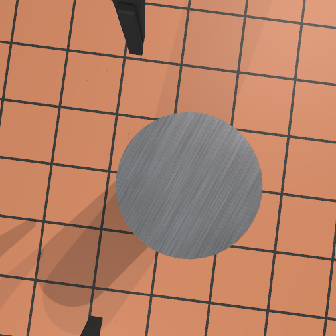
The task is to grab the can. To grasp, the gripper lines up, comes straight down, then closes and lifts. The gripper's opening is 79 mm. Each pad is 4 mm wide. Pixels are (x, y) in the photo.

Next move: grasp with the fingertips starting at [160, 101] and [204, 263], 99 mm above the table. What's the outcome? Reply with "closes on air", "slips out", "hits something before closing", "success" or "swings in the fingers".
success
